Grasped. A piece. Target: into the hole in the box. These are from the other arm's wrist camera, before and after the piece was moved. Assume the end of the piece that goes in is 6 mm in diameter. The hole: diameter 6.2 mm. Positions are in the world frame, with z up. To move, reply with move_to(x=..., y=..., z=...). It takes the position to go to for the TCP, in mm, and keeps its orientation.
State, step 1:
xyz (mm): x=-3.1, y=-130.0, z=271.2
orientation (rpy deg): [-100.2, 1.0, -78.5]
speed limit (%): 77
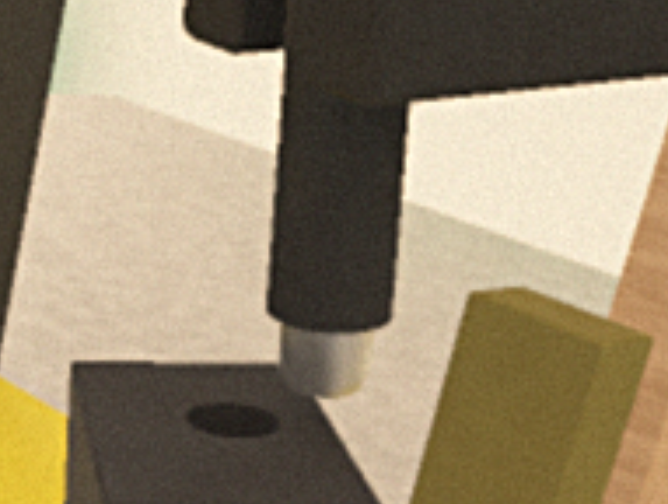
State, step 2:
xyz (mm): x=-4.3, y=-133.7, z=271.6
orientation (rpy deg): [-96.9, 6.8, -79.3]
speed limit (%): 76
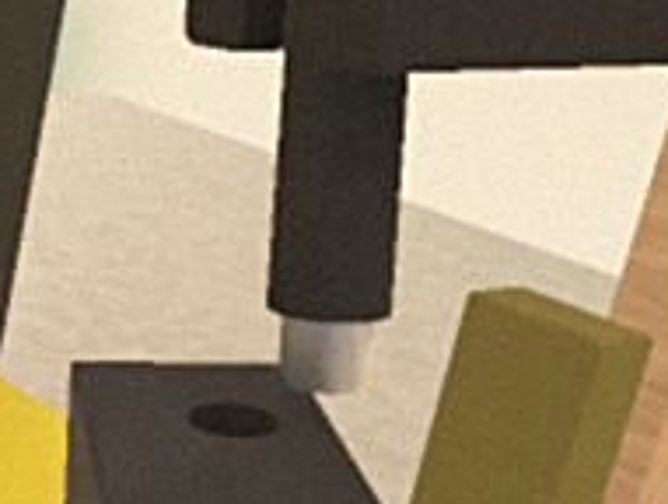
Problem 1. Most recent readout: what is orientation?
[-96.9, 6.8, -79.3]
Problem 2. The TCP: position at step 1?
x=-3.1, y=-130.0, z=271.2
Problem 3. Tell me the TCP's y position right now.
-133.7
